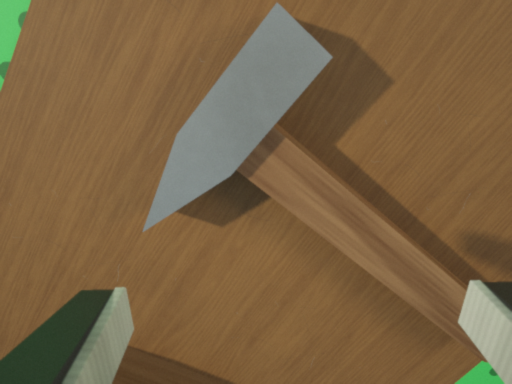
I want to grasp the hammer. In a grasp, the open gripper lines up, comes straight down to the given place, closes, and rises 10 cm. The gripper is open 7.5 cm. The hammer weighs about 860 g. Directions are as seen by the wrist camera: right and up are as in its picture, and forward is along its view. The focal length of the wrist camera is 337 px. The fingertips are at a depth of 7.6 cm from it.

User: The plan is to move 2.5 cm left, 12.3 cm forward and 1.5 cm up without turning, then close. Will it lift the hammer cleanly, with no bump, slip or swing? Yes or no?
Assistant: No

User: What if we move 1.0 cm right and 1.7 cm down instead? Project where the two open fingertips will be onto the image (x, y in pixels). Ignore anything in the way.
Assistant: (177, 382) and (508, 374)

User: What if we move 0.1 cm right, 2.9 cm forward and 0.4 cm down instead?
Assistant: (170, 287) and (410, 282)

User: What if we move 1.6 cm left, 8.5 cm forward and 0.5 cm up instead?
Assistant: (164, 235) and (321, 233)

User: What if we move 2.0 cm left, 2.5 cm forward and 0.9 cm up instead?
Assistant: (95, 247) and (344, 243)

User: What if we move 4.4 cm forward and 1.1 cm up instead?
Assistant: (176, 233) and (387, 230)

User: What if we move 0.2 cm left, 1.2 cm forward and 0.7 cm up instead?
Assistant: (138, 264) and (425, 259)
